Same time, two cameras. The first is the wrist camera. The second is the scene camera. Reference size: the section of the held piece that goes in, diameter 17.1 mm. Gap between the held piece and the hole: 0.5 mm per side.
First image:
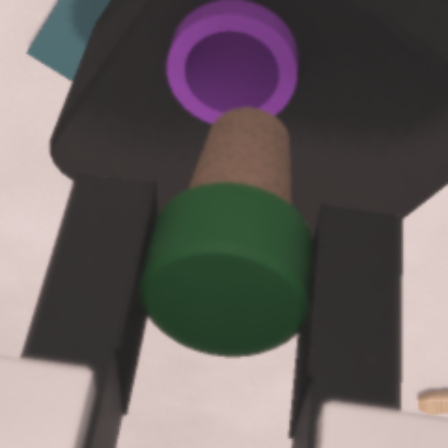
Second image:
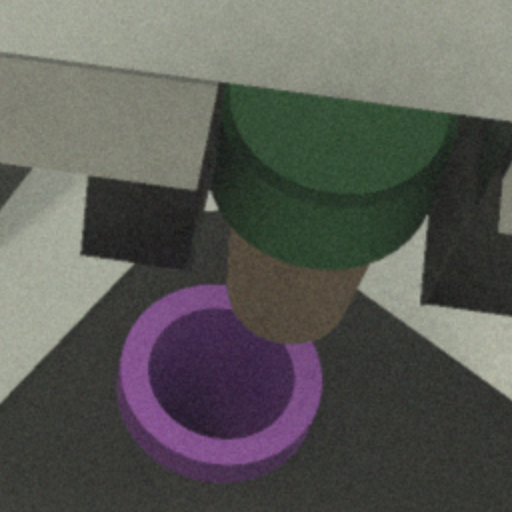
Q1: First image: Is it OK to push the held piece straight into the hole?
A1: No. Move the held piece 5 mm to the left and 1 mm away from the viewer. Then slide it straight in.
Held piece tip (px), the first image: (249, 141)
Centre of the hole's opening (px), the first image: (231, 74)
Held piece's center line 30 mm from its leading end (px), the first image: (229, 266)
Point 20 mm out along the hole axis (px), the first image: (221, 138)
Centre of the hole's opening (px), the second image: (221, 372)
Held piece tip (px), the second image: (287, 290)
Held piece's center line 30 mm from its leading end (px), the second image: (327, 146)
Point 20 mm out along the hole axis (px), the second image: (244, 292)
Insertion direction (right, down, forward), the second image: [-0.03, 0.49, 0.87]
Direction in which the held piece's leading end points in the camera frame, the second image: [-0.01, 0.50, 0.87]
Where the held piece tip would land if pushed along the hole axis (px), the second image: (260, 373)
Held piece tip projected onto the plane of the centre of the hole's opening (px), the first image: (257, 73)
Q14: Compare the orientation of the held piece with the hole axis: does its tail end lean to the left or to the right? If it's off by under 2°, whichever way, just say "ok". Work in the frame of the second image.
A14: ok
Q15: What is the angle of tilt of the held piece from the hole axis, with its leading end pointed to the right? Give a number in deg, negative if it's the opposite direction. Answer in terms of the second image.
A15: 1
